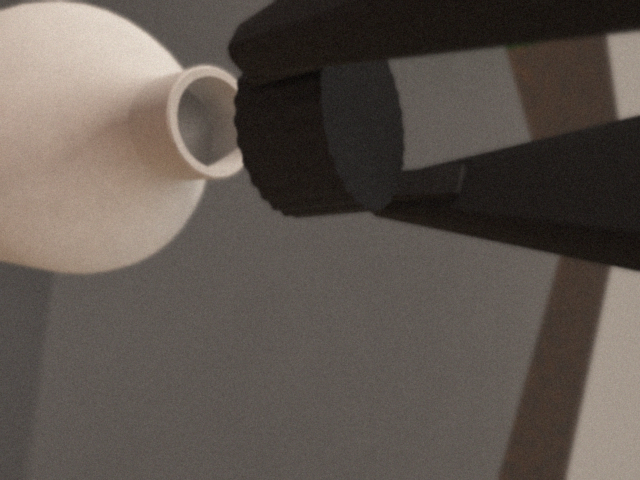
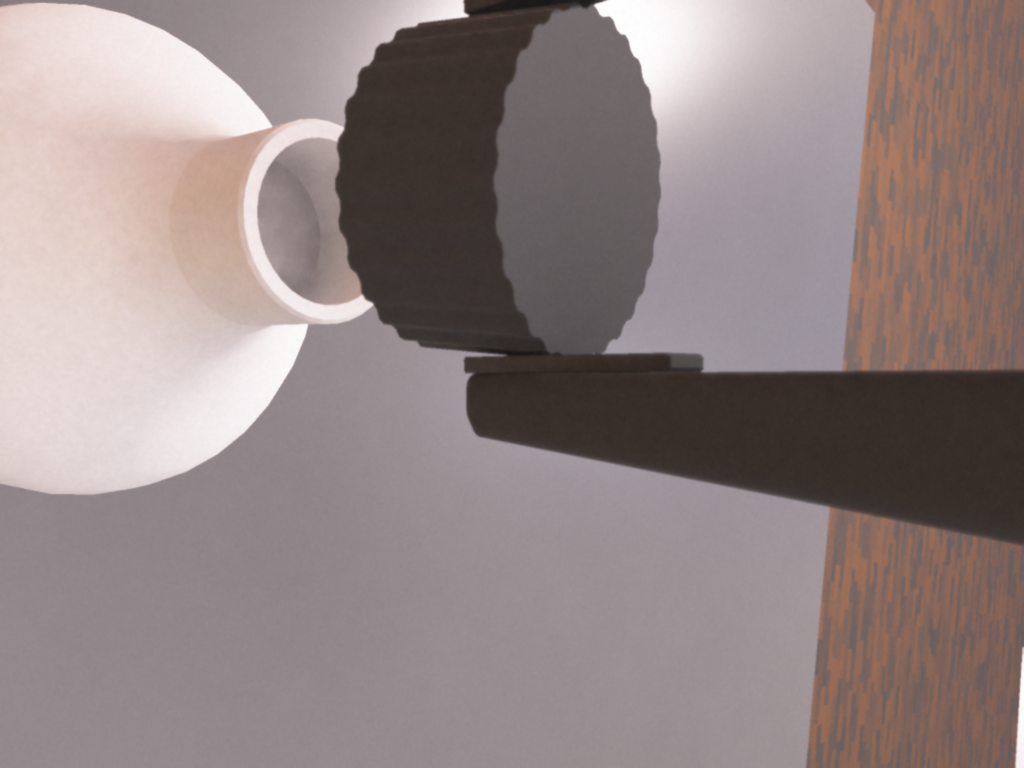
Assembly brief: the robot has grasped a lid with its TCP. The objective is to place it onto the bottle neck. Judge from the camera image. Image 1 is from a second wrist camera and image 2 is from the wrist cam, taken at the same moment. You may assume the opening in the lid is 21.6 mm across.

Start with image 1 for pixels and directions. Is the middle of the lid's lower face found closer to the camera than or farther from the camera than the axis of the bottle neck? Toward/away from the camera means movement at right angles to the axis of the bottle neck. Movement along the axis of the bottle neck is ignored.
closer

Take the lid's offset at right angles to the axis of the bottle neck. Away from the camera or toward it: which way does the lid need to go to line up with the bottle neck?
away

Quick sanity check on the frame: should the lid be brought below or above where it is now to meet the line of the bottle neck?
Above

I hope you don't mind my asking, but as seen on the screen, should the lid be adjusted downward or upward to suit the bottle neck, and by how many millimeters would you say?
Upward, 3.5 mm

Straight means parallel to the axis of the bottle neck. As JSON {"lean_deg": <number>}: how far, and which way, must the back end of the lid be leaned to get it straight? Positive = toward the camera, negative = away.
{"lean_deg": 9.4}

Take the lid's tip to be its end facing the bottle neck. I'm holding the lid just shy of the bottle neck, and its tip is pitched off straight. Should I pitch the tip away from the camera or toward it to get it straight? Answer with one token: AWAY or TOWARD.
AWAY

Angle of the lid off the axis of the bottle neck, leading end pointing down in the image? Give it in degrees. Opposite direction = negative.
3.0

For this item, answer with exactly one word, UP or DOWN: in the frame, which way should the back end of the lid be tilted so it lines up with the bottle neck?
DOWN
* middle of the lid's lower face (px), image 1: (290, 133)
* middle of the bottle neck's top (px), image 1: (216, 123)
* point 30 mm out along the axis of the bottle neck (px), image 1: (340, 103)
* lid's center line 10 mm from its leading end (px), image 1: (344, 123)
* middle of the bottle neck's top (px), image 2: (327, 222)
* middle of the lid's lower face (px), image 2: (443, 190)
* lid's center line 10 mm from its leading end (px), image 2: (545, 189)
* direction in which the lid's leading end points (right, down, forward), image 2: [-0.84, -0.10, 0.54]
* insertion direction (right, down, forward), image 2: [-0.75, -0.02, 0.66]
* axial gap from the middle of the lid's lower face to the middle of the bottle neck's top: 22.1 mm
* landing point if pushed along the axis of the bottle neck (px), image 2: (287, 215)
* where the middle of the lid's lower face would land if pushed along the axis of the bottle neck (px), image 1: (204, 143)

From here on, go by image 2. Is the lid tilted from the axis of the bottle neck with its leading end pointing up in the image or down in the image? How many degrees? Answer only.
6.4° up

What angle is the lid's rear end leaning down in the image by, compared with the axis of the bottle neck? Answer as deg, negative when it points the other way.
6.4
